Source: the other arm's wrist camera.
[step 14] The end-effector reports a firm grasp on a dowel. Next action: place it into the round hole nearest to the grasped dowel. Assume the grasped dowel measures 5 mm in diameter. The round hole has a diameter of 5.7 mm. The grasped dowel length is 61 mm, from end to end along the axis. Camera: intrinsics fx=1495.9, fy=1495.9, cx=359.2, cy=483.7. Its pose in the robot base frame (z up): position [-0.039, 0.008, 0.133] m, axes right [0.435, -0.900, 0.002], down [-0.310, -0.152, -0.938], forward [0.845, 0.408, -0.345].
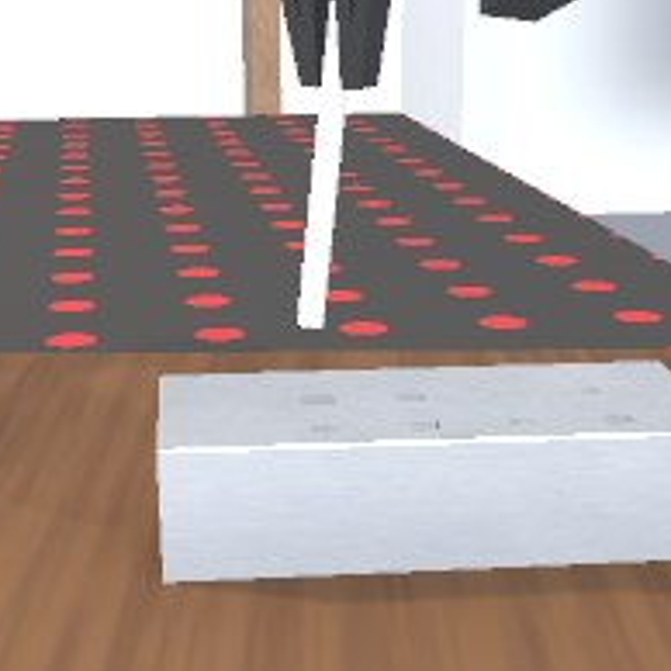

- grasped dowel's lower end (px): (310, 325)
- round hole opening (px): (326, 428)
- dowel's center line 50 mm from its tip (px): (336, 61)
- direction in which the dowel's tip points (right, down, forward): [-0.11, 0.96, 0.24]
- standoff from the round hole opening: 20 mm
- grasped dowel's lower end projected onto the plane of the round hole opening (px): (311, 425)
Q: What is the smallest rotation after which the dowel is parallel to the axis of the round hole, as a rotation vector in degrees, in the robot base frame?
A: [-3, -8, 0]
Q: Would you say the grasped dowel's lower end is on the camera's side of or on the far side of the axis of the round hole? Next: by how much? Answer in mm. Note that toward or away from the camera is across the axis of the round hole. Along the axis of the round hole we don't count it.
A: far side, 2 mm
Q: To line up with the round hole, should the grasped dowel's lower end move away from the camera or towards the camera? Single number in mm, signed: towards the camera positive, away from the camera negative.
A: 2
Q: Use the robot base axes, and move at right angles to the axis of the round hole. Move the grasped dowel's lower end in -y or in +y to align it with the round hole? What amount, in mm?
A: -y, 4 mm
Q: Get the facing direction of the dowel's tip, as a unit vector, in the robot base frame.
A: [-0.14, 0.05, -0.99]
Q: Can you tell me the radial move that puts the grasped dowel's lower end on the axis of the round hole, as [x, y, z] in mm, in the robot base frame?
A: [-0.6, -3.7, 0.0]
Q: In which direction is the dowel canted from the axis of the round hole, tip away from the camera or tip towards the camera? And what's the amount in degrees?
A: towards, 6 degrees
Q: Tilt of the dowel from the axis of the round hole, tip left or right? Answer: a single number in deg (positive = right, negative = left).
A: -6
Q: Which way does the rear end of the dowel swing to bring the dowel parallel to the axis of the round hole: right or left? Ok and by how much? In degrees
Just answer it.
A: left, 6 degrees
